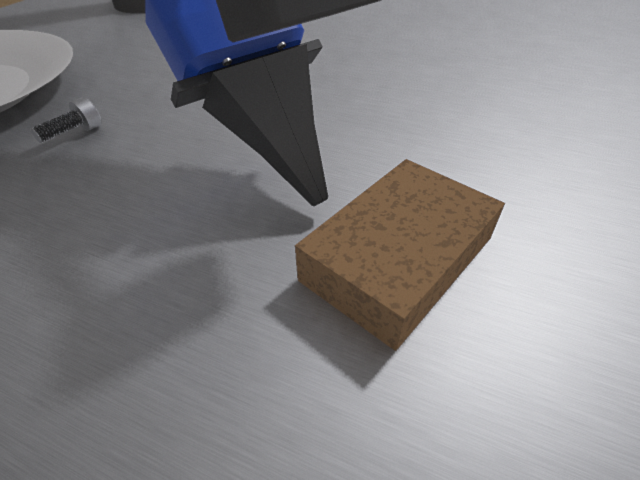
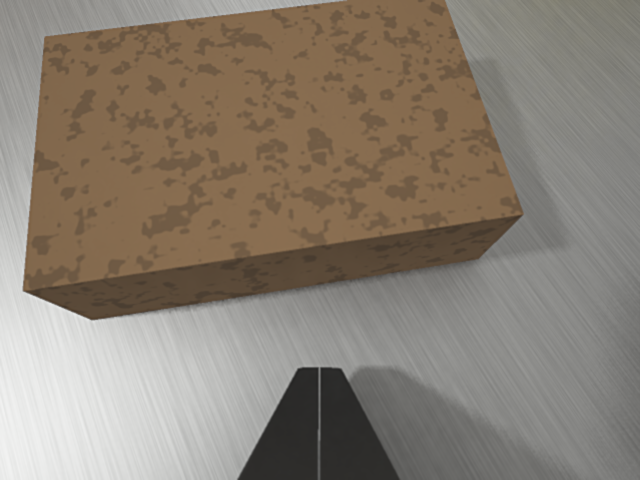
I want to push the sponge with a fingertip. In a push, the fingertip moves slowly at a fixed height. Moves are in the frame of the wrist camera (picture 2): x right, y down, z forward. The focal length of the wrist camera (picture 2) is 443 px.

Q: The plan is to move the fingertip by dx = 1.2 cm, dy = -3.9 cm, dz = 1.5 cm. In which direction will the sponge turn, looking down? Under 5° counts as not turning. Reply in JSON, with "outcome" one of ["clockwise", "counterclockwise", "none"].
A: {"outcome": "counterclockwise"}
